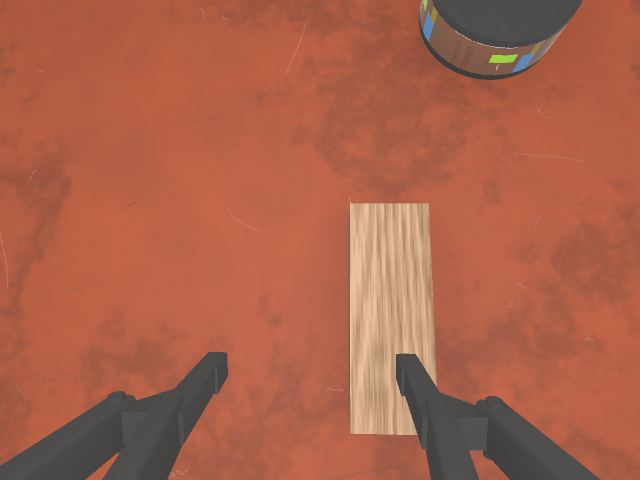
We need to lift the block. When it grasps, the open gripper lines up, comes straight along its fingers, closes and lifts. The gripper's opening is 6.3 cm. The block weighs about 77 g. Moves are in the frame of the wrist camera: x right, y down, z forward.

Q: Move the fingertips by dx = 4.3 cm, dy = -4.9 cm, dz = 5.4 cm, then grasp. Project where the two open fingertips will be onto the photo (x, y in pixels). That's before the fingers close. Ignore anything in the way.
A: (336, 236) and (462, 235)

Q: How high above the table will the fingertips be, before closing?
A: 2.9 cm

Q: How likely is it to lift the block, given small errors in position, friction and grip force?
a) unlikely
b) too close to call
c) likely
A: b

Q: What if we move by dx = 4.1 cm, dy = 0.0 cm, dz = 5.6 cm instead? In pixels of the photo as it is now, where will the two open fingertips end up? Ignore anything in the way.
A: (331, 331) and (457, 332)

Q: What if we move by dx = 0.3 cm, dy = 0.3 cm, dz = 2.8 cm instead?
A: (246, 353) and (390, 355)

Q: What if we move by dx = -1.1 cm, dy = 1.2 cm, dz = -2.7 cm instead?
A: (173, 425) and (374, 428)
